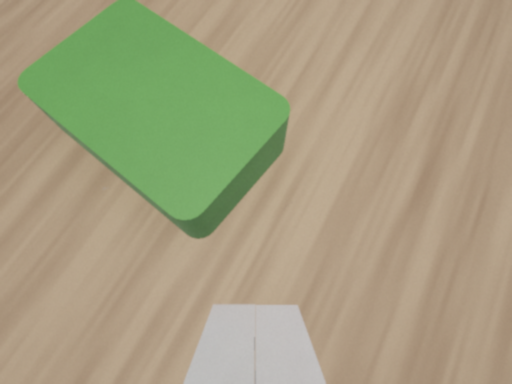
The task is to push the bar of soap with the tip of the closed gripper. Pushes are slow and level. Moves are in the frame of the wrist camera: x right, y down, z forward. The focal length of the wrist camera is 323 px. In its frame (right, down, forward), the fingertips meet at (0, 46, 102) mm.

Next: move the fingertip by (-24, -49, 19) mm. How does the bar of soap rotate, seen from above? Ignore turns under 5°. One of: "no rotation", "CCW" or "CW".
no rotation
